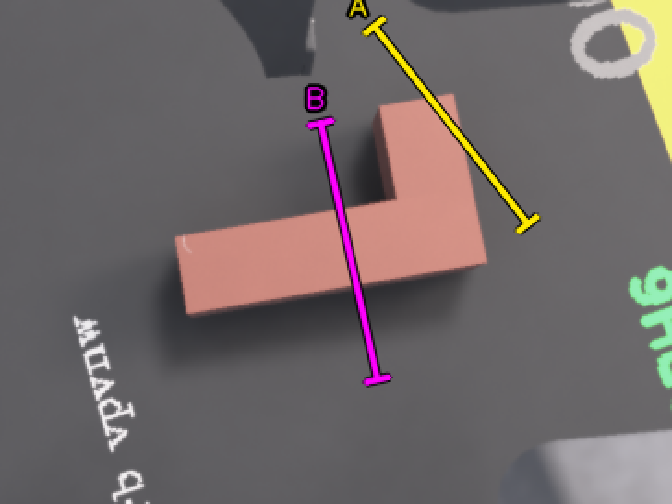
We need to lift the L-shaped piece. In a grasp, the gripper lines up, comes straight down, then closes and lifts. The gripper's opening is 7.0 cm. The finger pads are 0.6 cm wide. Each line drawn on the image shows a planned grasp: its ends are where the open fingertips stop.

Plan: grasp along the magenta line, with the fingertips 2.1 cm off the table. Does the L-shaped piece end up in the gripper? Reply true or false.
true
